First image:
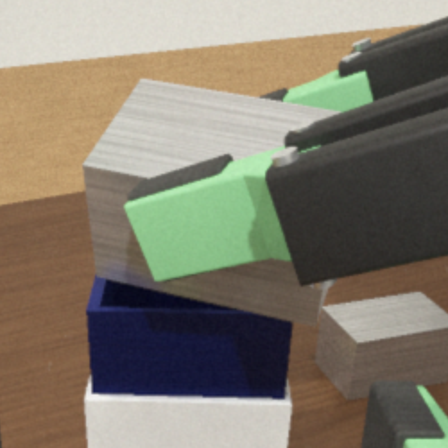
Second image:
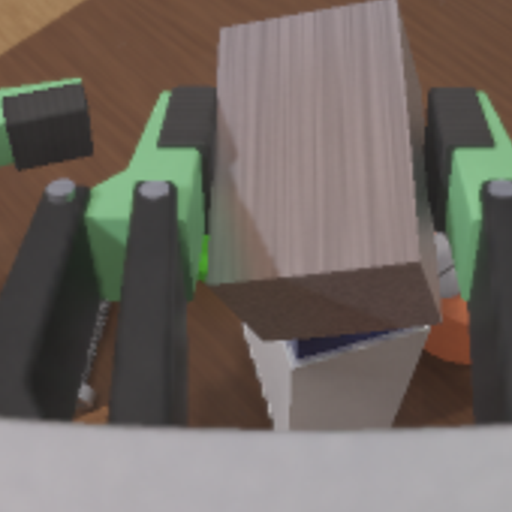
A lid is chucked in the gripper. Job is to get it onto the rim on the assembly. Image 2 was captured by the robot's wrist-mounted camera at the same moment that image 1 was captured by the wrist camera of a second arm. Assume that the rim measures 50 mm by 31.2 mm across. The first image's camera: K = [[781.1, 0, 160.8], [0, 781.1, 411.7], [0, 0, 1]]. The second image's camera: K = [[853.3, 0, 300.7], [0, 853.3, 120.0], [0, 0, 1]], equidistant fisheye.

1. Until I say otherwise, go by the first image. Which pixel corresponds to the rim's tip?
(190, 283)
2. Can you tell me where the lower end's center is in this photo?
(224, 253)
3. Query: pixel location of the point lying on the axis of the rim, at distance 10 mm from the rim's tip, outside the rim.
(191, 247)
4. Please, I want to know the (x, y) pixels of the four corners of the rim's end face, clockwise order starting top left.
(100, 255), (283, 259), (294, 315), (86, 310)
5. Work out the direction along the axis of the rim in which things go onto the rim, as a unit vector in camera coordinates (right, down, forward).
[0.00, 0.81, 0.59]
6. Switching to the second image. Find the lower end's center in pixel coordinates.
(347, 210)
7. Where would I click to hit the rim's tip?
(332, 199)
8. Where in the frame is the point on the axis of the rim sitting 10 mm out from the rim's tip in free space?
(334, 174)
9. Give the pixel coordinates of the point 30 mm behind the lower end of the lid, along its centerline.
(311, 137)
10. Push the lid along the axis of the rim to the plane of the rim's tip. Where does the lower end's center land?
(344, 230)
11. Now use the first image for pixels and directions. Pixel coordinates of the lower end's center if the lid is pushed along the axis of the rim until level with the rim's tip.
(223, 283)
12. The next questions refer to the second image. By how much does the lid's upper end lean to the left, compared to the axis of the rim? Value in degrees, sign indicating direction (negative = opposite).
16
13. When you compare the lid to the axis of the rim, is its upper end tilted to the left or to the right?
Left
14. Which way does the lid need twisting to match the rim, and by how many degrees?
Counterclockwise, 17°
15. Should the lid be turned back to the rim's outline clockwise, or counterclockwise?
counterclockwise
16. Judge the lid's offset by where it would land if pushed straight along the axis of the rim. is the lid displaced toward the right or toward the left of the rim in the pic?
toward the right
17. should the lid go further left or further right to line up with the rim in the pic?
further left
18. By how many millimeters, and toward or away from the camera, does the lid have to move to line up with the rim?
7.5 mm away from the camera.
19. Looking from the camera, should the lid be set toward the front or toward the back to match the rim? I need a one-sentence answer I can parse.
It should be set toward the back.
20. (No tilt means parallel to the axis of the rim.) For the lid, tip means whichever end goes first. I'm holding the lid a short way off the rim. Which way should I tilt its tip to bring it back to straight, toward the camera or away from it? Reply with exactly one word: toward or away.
toward
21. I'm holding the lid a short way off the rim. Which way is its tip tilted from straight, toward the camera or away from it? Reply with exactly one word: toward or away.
away
